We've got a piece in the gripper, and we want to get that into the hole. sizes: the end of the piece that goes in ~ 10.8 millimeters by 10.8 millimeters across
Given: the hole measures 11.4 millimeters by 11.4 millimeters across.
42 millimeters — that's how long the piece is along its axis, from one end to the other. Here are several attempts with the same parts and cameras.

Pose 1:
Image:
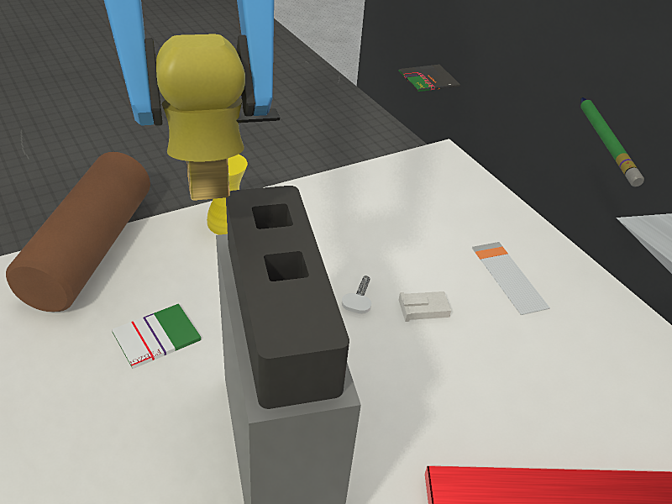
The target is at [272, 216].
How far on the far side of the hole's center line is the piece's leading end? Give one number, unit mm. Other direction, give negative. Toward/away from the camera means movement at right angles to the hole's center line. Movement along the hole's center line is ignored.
-6.7
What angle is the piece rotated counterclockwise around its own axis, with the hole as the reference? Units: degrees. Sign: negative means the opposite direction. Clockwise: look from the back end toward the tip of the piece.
0
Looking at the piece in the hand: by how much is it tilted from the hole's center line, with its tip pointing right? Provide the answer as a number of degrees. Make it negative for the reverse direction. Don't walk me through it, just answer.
1
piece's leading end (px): [209, 190]
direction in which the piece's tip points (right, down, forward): [-0.04, 0.84, 0.54]
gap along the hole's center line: 15.2 mm

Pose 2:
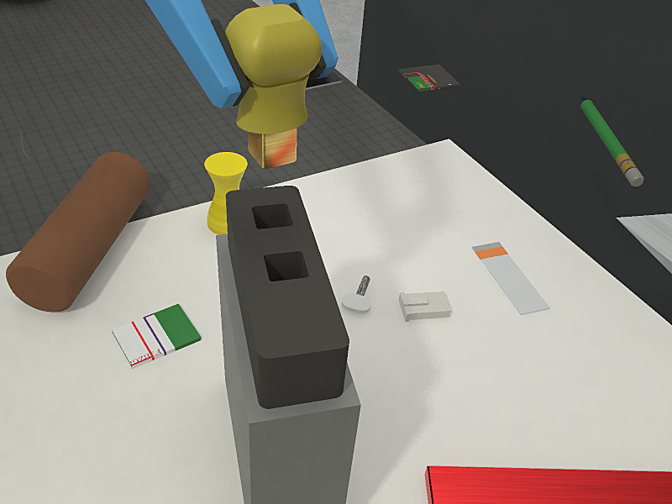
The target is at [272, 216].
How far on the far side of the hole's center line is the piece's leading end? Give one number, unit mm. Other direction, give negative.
1.7
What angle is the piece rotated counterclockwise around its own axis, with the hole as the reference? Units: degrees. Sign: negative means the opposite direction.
16
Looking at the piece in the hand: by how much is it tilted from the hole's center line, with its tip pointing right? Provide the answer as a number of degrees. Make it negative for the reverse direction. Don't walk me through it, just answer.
0
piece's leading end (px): [272, 156]
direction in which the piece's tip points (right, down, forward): [-0.07, 0.75, 0.66]
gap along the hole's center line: 20.9 mm

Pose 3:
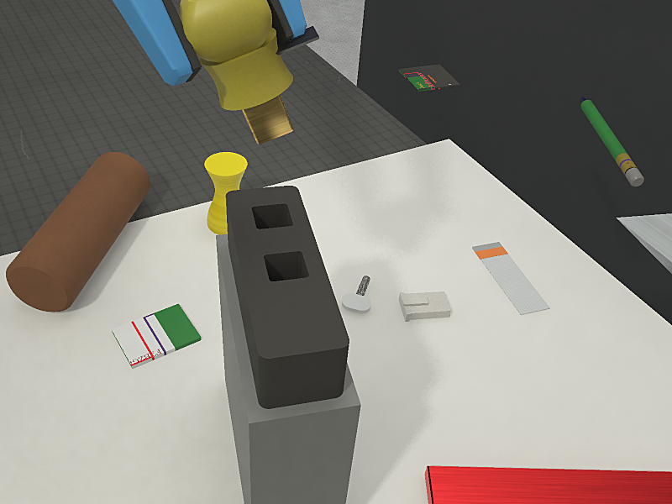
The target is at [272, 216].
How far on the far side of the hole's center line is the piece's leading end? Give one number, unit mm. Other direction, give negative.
0.0
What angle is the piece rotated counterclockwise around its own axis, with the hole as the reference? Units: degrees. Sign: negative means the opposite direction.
0
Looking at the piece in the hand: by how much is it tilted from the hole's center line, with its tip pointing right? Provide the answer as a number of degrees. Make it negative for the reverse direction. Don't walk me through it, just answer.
20
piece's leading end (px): [272, 128]
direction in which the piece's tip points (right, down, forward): [0.28, 0.68, 0.68]
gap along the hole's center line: 31.3 mm

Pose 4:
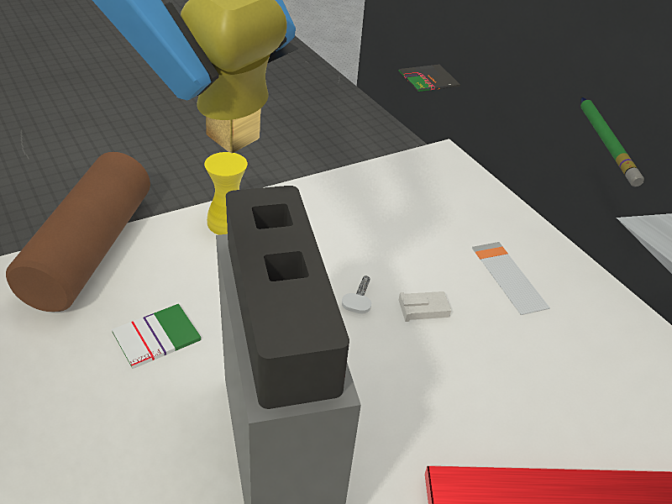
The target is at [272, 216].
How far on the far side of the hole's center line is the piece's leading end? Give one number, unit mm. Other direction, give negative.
-1.7
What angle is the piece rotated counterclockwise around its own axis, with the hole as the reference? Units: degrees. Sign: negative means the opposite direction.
34
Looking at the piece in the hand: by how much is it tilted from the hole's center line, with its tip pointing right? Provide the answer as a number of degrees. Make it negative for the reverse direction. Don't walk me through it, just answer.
-2
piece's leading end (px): [233, 136]
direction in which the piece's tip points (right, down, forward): [-0.12, 0.66, 0.75]
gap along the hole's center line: 29.7 mm

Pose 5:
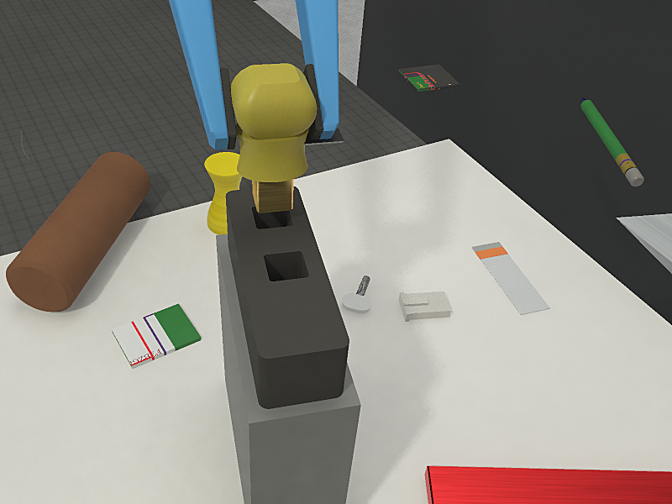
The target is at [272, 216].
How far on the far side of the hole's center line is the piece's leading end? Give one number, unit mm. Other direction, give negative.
0.0
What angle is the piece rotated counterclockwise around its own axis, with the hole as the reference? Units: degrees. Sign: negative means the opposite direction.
0
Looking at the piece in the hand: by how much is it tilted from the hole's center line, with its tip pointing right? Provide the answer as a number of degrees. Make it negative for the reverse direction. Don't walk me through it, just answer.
0
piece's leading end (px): [272, 201]
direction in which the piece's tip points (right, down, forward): [-0.07, 0.75, 0.66]
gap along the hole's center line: 5.7 mm

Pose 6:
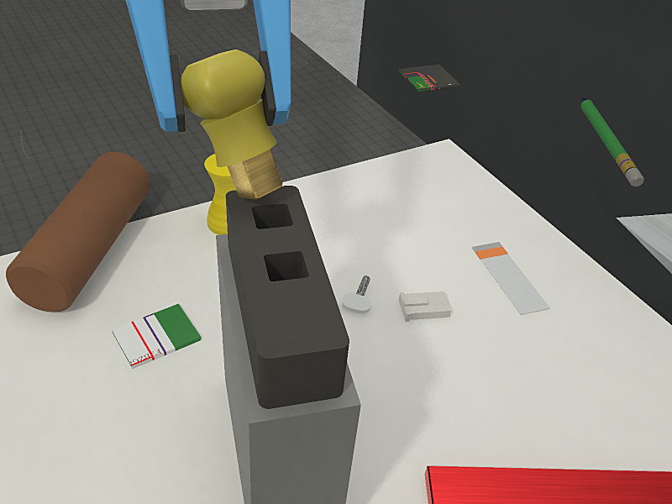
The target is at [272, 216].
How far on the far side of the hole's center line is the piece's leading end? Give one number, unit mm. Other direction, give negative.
5.7
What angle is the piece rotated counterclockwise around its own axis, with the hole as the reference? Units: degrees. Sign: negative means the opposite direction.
30
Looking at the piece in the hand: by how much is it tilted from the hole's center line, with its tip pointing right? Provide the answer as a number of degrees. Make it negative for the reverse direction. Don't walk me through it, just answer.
19
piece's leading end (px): [261, 191]
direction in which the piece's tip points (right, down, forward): [0.29, 0.88, 0.38]
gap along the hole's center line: 5.2 mm

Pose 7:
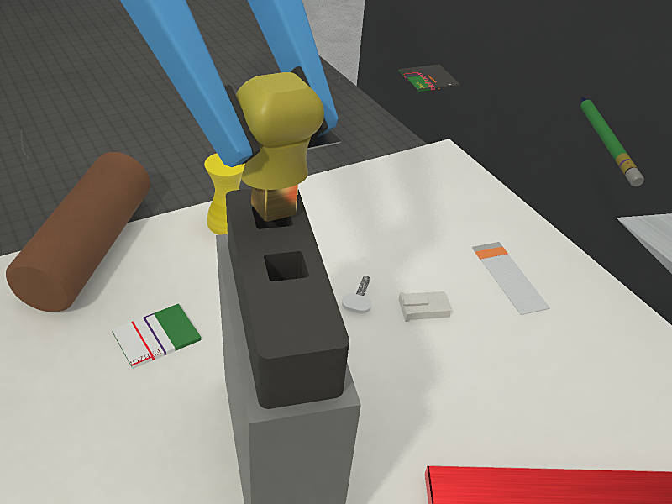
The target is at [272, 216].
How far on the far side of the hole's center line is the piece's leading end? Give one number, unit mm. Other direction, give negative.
1.5
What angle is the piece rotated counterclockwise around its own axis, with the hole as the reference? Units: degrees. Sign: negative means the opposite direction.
16
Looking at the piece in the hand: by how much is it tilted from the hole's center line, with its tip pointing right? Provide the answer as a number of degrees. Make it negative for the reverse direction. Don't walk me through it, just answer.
-2
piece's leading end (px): [273, 209]
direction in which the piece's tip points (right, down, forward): [-0.10, 0.78, 0.62]
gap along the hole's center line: 1.5 mm

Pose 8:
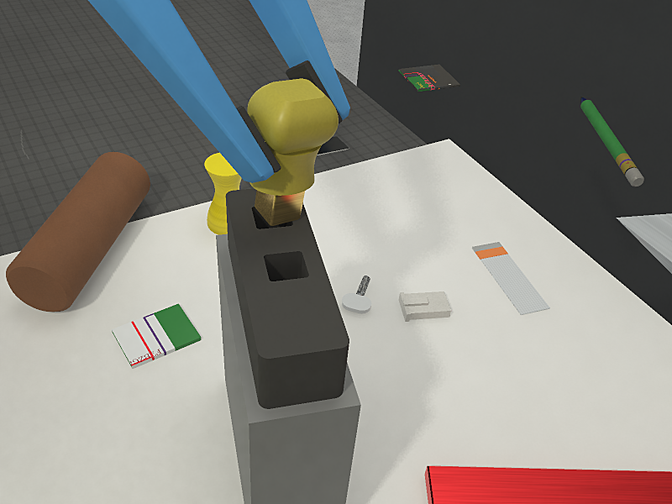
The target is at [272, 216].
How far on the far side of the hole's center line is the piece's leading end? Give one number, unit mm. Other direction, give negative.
0.4
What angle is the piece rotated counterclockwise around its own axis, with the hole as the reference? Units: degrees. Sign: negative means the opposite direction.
20
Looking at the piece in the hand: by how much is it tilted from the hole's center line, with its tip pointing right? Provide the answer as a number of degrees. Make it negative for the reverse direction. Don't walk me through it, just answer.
-7
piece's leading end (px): [277, 213]
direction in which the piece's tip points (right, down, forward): [-0.19, 0.75, 0.63]
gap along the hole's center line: 0.9 mm
